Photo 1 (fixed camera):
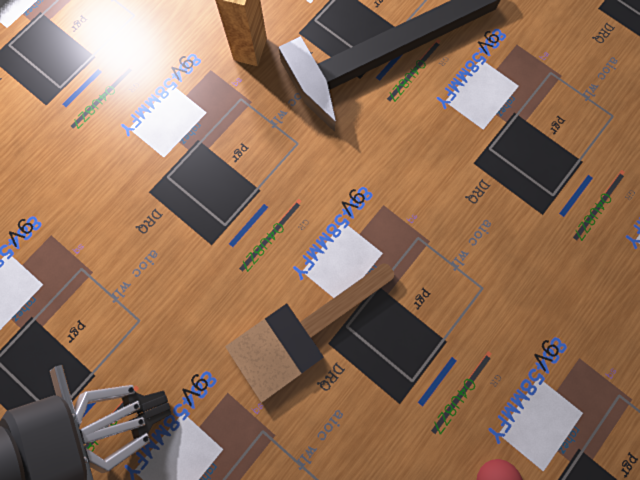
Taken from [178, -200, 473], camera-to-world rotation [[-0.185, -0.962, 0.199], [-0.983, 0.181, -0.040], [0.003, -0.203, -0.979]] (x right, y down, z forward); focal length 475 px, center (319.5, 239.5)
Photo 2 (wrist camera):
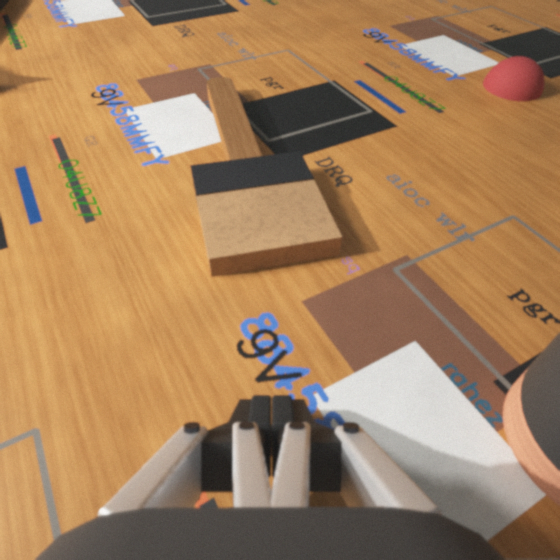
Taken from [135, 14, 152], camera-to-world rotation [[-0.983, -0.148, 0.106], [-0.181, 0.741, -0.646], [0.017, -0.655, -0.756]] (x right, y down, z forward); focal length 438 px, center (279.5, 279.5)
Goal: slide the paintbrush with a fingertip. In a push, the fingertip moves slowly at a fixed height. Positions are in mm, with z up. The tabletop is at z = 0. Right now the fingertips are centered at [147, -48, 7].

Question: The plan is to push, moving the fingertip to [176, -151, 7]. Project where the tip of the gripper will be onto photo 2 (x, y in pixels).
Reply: [254, 214]

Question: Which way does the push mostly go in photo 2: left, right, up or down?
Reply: up

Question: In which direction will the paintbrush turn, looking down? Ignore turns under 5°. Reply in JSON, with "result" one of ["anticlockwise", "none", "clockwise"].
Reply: {"result": "none"}

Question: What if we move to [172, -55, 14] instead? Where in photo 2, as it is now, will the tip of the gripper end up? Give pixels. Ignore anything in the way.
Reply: [203, 378]

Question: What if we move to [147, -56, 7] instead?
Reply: [275, 397]

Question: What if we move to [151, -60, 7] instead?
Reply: [267, 384]
